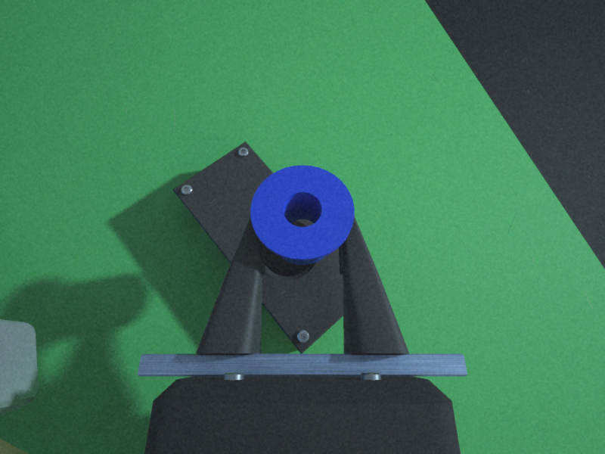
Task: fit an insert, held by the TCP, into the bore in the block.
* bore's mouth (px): (287, 248)
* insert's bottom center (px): (302, 233)
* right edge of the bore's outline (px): (314, 249)
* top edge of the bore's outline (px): (288, 223)
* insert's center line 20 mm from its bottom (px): (302, 213)
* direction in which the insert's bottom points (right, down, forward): [0.00, 0.39, 0.92]
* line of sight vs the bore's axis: 13 degrees
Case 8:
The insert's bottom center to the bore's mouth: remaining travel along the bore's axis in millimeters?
Can't tell exactly when looking along the axis: roughly 19 to 35 mm. A look from the side would settle it.
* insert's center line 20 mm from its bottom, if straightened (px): (306, 218)
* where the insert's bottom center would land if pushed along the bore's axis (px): (298, 248)
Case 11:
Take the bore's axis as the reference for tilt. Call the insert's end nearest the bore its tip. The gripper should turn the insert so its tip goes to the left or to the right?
So the tip goes to the left.
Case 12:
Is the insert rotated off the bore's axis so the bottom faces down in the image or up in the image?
down
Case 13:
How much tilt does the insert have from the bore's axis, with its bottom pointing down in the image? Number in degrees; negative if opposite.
5
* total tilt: 7 degrees
